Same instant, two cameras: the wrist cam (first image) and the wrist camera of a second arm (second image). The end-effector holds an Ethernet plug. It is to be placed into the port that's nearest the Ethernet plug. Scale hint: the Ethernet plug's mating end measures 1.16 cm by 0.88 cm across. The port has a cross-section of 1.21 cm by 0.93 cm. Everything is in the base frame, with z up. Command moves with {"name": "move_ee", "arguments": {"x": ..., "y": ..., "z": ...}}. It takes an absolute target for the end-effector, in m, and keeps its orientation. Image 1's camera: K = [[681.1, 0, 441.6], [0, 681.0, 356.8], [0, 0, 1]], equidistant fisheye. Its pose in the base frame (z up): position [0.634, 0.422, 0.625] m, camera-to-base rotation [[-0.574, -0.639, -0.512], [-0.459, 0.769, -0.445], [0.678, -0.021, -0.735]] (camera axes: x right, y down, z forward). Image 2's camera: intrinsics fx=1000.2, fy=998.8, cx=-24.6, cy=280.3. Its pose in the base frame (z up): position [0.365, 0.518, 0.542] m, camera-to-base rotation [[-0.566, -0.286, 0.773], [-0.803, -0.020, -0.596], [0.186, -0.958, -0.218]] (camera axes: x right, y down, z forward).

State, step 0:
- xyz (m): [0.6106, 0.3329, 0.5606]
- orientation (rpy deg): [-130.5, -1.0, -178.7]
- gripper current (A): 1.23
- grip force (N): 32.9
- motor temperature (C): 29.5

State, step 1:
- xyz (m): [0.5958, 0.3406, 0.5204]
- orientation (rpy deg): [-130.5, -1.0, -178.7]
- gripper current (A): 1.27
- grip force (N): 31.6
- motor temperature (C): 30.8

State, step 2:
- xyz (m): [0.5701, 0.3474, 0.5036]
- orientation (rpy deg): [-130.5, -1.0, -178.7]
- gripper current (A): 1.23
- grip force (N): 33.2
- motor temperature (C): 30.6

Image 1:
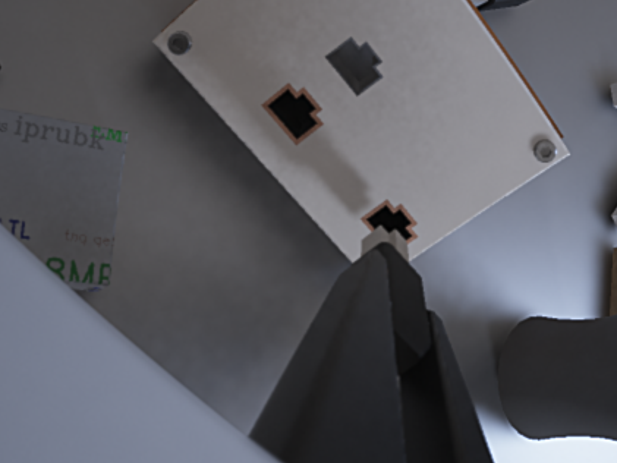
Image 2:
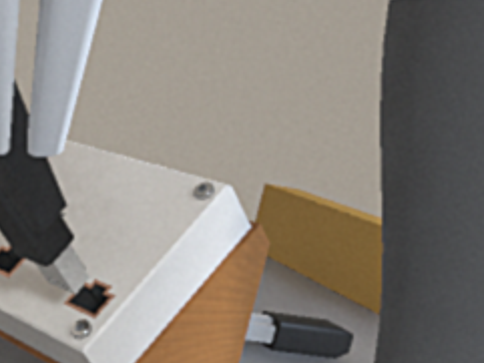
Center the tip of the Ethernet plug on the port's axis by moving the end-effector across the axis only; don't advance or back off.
{"name": "move_ee", "arguments": {"x": 0.5701, "y": 0.3462, "z": 0.5049}}
